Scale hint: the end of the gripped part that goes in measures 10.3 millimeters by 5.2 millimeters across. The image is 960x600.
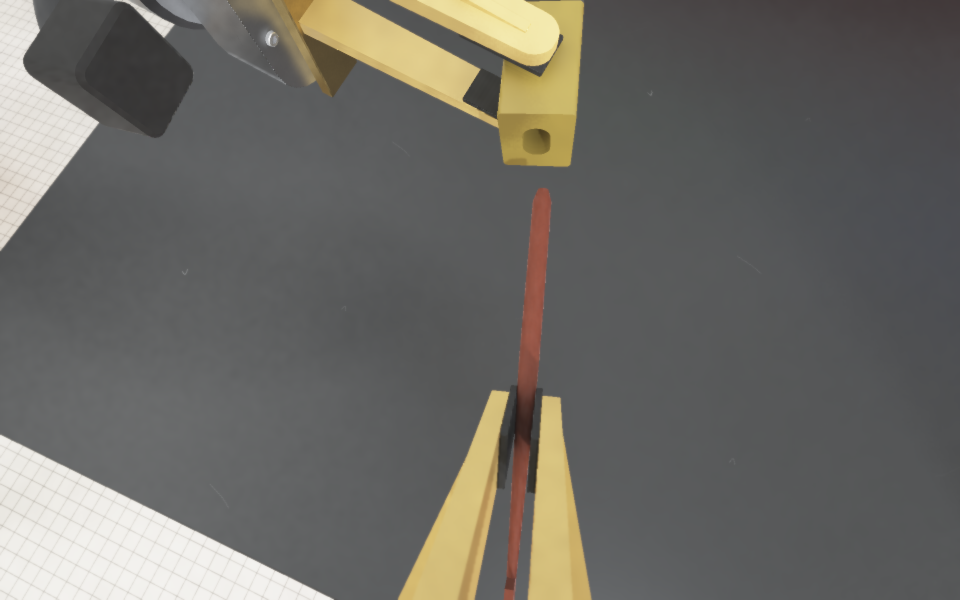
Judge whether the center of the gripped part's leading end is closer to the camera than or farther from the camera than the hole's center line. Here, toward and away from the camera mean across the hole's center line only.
farther
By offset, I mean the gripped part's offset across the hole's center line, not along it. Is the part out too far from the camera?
Yes
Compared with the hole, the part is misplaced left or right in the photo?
Right
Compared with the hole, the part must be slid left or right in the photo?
Left
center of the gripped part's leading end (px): (543, 192)
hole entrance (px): (536, 142)
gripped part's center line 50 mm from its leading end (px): (528, 366)
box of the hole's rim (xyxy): [522, 128, 550, 154]
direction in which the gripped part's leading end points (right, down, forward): [0.11, -0.97, 0.22]
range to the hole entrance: 13.9 cm
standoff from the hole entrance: 14 mm
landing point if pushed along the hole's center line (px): (546, 148)
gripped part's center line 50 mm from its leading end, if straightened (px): (528, 366)
